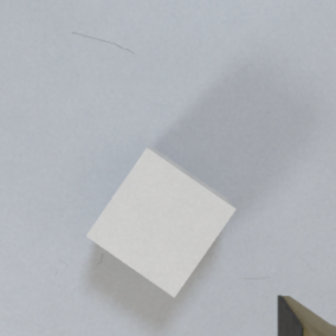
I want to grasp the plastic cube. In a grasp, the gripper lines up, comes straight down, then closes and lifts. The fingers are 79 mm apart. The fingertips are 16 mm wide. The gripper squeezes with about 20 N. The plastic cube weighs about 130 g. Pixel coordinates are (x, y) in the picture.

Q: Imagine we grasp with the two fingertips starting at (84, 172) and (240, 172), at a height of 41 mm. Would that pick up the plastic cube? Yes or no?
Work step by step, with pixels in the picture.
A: Way in: clear.
The fingers overlap it by 12 mm from their tips.
They meet a corner or a slope.
That's too steep for friction to hold.
Answer: No
